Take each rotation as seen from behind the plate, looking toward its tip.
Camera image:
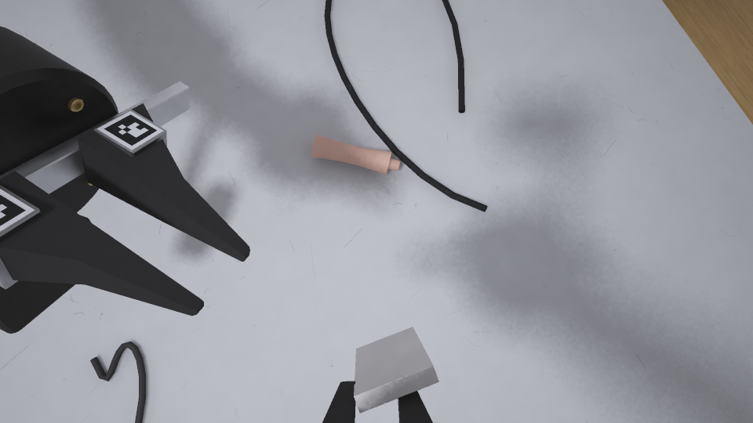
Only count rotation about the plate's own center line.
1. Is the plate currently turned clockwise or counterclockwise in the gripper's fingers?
counterclockwise
